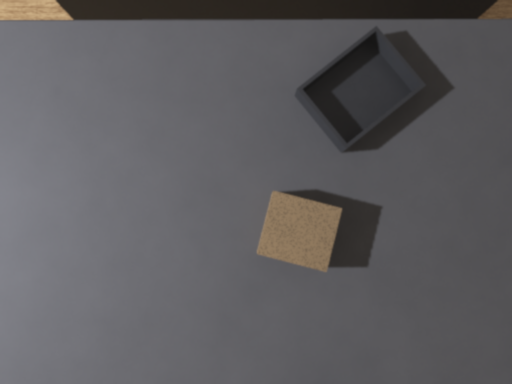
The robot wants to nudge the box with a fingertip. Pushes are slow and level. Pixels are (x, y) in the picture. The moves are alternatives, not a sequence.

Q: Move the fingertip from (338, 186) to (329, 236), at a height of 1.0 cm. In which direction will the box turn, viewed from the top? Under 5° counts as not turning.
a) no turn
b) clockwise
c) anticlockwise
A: b

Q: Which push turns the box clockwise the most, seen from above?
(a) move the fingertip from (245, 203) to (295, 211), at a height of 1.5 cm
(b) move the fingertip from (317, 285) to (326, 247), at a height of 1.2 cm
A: (a)

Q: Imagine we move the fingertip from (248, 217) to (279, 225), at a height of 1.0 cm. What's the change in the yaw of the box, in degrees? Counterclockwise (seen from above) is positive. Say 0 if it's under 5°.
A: 0
